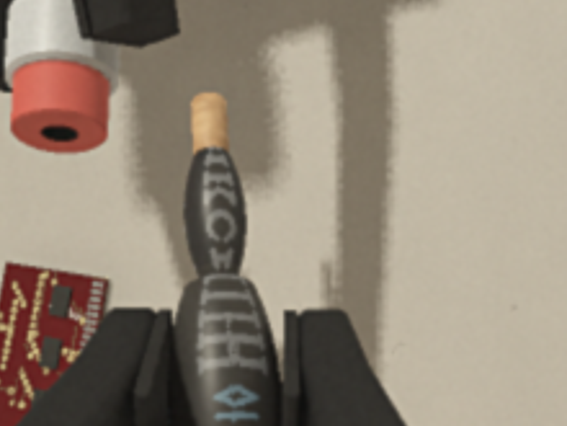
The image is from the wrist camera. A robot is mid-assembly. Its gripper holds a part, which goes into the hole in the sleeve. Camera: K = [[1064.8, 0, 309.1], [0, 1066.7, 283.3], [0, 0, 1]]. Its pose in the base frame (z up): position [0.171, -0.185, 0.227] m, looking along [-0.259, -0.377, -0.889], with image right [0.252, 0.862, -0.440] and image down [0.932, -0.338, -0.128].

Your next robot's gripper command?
Tilt the part's tail end 2° left and 6° farther from the camera, pivoting on its tip. Shift the part 24.9 mm left and 15.0 mm farther from the camera. Then slide it straight in.
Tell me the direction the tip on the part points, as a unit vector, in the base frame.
[-0.98, 0.08, -0.21]
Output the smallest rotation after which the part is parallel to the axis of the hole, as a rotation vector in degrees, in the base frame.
[1, 3, -5]
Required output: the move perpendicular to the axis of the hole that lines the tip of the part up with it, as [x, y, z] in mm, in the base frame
[-5.5, -28.4, 2.7]
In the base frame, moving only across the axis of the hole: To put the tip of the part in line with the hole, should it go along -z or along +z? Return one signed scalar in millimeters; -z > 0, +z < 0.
-2.7
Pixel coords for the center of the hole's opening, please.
[59, 133]
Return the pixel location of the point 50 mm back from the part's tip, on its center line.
[224, 389]
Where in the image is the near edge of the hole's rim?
[58, 124]
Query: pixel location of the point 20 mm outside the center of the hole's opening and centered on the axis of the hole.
[54, 240]
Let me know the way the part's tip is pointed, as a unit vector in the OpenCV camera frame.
[-0.09, -0.91, 0.40]
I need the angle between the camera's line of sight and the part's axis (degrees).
56°
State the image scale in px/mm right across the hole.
5.9
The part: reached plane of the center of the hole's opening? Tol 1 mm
Yes
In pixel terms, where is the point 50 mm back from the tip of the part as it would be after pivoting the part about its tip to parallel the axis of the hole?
[208, 398]
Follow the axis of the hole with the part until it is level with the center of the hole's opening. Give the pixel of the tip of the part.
[208, 100]
